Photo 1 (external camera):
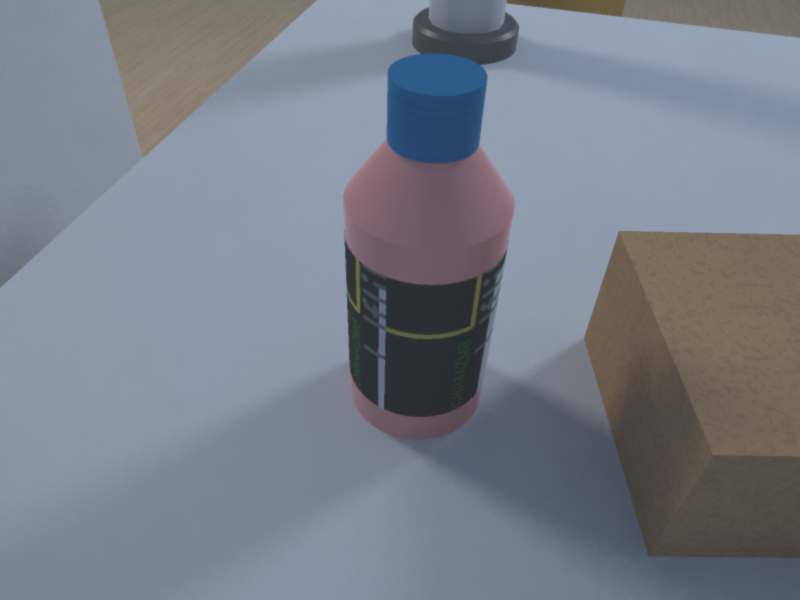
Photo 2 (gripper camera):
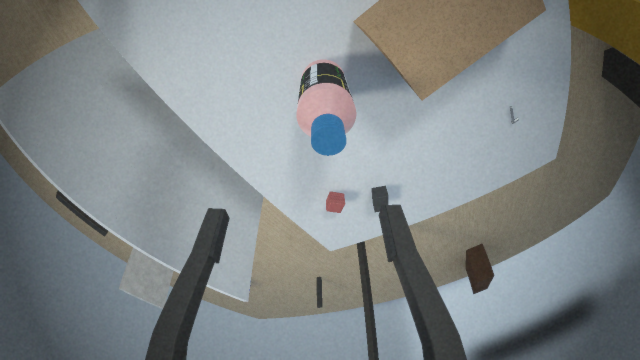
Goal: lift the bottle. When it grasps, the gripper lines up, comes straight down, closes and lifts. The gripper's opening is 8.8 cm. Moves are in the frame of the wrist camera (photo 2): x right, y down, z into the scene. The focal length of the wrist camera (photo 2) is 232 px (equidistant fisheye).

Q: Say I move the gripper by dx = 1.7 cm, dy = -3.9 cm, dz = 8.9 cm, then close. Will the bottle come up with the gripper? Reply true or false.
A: false
